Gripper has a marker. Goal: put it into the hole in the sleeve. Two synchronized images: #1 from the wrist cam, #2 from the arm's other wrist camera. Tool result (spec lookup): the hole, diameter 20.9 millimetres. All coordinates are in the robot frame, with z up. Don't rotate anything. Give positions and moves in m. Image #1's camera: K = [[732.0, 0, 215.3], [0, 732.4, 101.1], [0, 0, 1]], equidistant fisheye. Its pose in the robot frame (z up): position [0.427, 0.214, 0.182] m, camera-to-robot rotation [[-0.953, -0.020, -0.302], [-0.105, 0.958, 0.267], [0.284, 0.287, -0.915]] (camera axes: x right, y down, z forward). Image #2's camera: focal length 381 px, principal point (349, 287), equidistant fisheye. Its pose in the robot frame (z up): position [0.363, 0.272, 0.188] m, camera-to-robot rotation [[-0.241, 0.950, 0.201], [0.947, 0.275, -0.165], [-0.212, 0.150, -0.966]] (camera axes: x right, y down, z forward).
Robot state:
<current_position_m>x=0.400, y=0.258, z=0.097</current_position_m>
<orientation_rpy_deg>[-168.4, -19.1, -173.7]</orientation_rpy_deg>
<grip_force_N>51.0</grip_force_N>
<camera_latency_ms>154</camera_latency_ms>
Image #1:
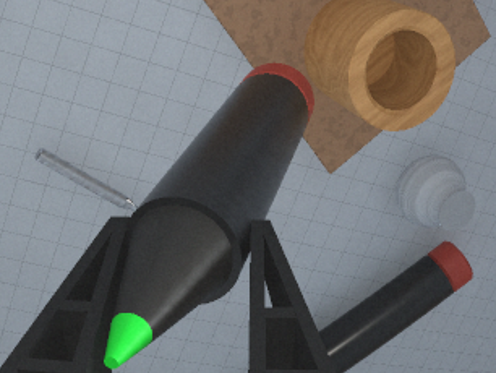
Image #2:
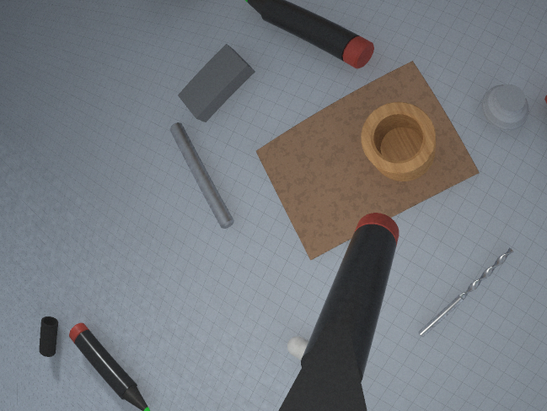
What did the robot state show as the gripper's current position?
x=0.400, y=0.258, z=0.097

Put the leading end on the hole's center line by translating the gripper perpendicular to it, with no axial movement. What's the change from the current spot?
x=-0.040, y=-0.004, z=0.000
